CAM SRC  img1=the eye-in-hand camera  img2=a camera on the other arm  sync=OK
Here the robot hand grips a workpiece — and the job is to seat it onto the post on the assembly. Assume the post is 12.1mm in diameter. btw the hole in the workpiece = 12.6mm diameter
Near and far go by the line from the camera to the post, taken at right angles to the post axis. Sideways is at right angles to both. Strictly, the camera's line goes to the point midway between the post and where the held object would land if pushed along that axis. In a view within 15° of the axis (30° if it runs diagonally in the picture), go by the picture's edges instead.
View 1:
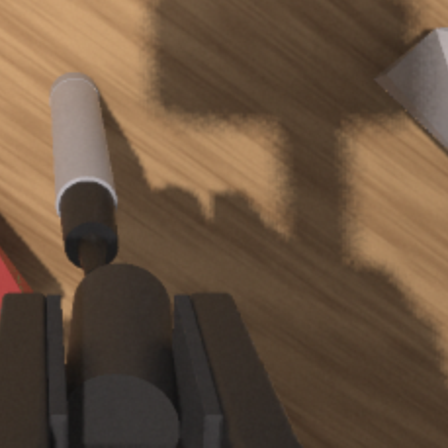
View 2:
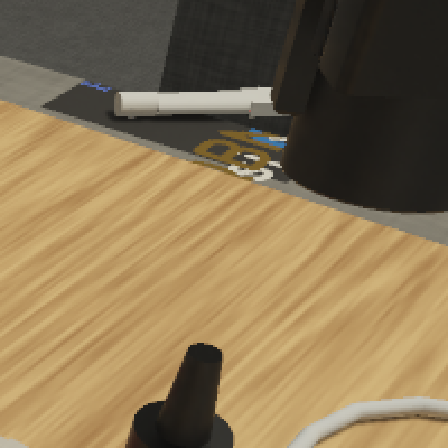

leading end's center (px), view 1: [121, 306]
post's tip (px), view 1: [95, 277]
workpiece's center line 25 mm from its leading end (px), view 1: [119, 410]
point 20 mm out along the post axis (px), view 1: [103, 346]
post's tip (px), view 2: [205, 352]
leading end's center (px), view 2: [371, 180]
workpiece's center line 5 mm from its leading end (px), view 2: [389, 128]
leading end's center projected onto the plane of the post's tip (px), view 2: [302, 373]
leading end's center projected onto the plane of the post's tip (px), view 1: [110, 233]
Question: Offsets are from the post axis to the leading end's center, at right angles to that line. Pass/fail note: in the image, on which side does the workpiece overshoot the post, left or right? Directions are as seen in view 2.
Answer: Right
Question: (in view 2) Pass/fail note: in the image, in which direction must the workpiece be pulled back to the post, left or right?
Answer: Left
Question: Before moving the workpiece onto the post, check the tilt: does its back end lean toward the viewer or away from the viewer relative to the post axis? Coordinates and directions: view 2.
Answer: away
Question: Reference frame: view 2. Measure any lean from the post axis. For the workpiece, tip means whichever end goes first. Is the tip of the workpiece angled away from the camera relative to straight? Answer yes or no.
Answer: no
